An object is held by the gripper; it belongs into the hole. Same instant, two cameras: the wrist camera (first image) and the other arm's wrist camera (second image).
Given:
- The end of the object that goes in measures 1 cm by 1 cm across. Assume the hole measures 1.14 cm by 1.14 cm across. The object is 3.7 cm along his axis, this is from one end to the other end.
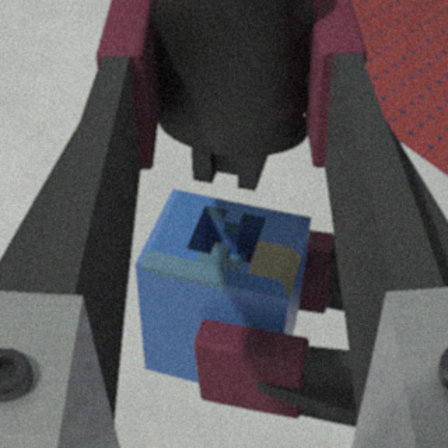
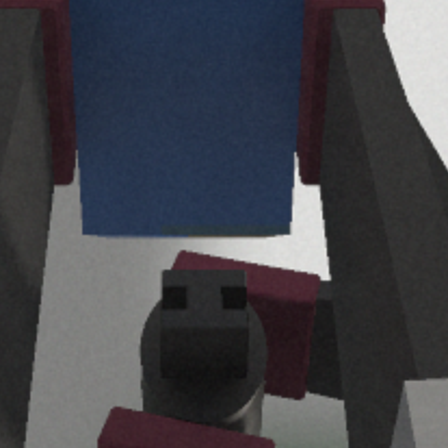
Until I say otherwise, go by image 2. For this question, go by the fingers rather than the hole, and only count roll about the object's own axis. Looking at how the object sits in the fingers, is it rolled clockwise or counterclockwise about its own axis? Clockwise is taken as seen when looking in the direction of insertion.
Clockwise

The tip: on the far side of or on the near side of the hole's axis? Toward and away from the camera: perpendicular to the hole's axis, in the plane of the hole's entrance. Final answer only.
Near side

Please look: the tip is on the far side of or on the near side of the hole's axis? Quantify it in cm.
Near side, 0.10 cm

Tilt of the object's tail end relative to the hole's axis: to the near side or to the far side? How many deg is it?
Far side, 2°

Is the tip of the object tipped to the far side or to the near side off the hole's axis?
Near side

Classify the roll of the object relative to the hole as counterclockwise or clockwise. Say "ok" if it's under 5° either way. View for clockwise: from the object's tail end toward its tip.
ok

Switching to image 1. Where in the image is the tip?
(232,166)

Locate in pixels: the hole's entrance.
(227,233)

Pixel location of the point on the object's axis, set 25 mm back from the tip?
(230,28)

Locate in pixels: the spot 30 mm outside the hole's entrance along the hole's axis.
(232,94)

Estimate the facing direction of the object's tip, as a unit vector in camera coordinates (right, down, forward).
[0.01, 0.87, 0.50]

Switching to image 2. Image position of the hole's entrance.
(187,170)

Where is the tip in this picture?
(204,297)

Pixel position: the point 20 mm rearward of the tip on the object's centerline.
(202,408)

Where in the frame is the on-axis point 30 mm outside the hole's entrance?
(187,366)

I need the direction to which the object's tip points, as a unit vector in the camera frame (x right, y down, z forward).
[0.00, -0.89, -0.46]

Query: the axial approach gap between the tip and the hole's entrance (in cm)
1.75 cm

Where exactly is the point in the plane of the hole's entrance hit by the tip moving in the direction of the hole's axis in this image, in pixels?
(205,176)

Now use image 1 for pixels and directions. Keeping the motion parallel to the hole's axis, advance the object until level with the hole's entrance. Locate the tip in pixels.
(229,242)
